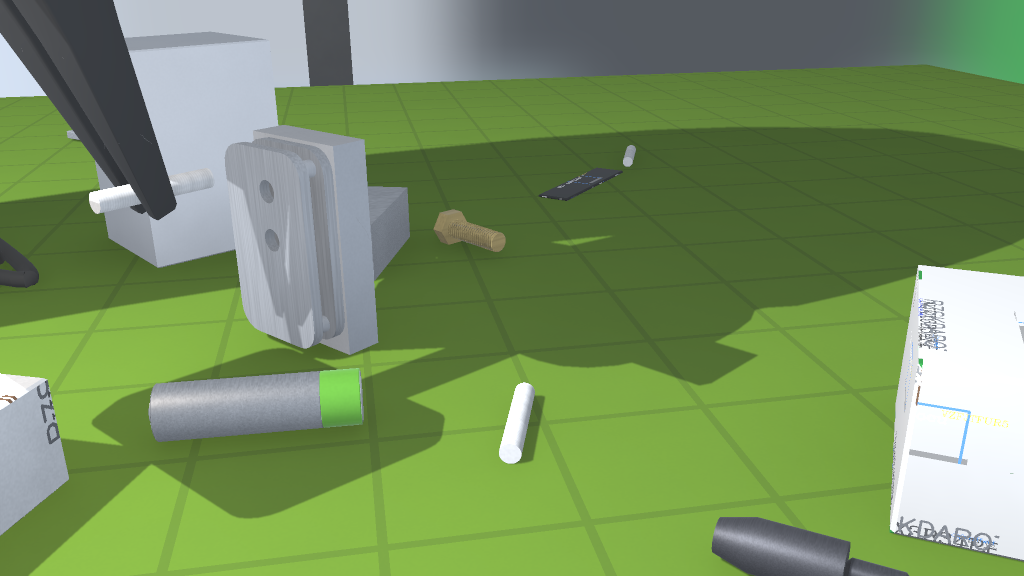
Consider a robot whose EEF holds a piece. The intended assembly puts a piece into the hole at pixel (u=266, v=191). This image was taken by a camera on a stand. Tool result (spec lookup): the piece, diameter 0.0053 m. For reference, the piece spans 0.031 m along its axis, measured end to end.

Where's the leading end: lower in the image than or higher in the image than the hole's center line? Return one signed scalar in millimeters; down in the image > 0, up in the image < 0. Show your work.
Leading end at (208, 177), hole at (266, 191)
Gap along the axis ≈ 15.8 mm
Pushed straight in, it lands at (258, 166)
Its miss has a component of 26.1 px up in the image
Scale that way ≈ 3.63 px/mm
Offset = 26.1 / 3.63 = 7.2 mm
So: -7.2

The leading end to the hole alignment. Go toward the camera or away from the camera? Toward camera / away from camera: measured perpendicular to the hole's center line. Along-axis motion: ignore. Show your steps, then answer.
Leading end at (208, 177), hole at (266, 191)
Gap along the axis ≈ 15.8 mm
Pushed straight in, it lands at (258, 166)
Its miss has a component of 1.6 px away from the camera
Scale that way ≈ 2.02 px/mm
Offset = 1.6 / 2.02 = 0.8 mm
So: Toward
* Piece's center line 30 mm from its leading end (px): (99, 201)
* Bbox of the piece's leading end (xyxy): [202, 167, 214, 187]
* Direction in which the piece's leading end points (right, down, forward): [0.64, -0.28, 0.72]
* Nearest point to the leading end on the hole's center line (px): (217, 203)
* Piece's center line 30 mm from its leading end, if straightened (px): (99, 201)
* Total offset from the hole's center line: 7.2 mm
